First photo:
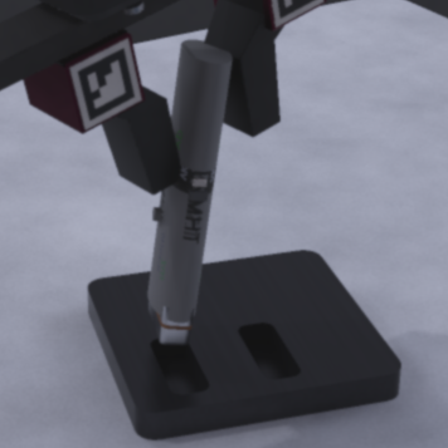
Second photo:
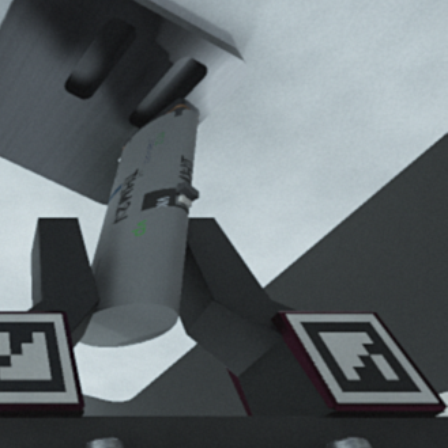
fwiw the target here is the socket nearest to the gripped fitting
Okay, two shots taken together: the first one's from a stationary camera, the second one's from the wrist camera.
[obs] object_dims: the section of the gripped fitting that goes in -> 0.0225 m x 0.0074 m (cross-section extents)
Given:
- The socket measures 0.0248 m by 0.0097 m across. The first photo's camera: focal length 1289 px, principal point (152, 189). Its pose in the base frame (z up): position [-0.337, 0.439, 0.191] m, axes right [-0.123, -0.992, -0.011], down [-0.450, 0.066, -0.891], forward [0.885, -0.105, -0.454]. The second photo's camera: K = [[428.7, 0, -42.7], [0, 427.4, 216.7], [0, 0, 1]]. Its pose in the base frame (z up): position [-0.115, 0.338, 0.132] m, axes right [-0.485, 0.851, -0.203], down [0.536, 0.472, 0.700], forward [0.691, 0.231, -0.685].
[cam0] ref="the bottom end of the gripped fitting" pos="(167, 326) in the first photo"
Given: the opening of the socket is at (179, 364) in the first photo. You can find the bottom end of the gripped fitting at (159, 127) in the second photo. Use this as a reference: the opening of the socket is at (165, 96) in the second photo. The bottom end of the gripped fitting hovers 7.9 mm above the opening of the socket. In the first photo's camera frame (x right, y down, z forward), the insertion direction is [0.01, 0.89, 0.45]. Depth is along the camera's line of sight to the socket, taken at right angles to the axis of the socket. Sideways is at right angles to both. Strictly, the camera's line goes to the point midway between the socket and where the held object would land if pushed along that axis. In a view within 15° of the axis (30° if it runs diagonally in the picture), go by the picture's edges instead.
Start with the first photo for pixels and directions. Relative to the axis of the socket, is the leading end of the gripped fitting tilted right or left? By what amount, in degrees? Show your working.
Leading end at (167, 326)
50 mm back along its center line: (194, 132)
If it were straight, that would be at (166, 142)
The difference has a component of 28.4 px right
At about 4.31 px/mm, that's 28.4 / 4.31 = 6.6 mm
Its tail end leans asin(6.6 / 50) = 8° that way, so its leading end points left
Answer: left, 8°
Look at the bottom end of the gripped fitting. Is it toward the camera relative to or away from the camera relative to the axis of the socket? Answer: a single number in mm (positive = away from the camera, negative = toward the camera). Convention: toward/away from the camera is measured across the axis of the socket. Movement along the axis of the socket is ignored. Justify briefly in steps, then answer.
The first photo: leading end at (167, 326), socket at (179, 364)
The second photo: leading end at (159, 127), socket at (165, 96)
Let g be the gap along the axis, d the offset away from the first photo's camera, and s the offset to the right in the first photo
s ≈ -2.7 mm
In the first photo it looks 9.3 mm out along the axis: 0.82 g + 0.57 d = 9.3
In the second photo it looks -3.5 mm across the axis (right is positive): -0.92 d - 0.39 s = -3.5
Solving: g = 7.9 mm, d = 4.9 mm
Answer: +4.9
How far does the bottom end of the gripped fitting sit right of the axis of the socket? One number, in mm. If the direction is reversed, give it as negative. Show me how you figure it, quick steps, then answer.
Leading end at (167, 326), socket at (179, 364)
Gap along the axis ≈ 7.9 mm
Pushed straight in, it lands at (168, 352)
Its miss has a component of 10.9 px left
Scale that way ≈ 4.04 px/mm
Offset = 10.9 / 4.04 = 2.7 mm
Answer: -2.7
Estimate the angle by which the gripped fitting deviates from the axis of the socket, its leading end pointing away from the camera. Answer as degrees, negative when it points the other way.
-9
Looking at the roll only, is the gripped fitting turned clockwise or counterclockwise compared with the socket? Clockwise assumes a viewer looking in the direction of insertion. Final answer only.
clockwise
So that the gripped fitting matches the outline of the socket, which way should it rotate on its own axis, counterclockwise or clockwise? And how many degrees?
counterclockwise, 7°
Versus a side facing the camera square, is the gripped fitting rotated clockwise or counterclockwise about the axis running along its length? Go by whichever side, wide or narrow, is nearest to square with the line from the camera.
counterclockwise
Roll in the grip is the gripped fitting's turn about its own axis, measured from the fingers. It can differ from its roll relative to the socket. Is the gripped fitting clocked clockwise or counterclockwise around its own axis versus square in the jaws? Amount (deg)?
clockwise, 28°
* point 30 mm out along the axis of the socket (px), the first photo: (178, 258)
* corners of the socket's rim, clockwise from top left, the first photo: (147, 340), (184, 334), (212, 389), (173, 396)
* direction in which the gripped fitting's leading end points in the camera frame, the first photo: [-0.12, 0.94, 0.30]
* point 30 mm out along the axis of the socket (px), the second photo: (181, 158)
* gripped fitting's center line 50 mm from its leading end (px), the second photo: (134, 253)
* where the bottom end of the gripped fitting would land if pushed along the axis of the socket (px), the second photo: (156, 113)
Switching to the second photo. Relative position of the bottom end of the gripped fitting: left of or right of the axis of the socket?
left
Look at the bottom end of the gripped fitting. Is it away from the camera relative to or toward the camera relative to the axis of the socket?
away
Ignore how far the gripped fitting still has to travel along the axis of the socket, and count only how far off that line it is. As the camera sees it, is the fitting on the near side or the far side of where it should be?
the far side
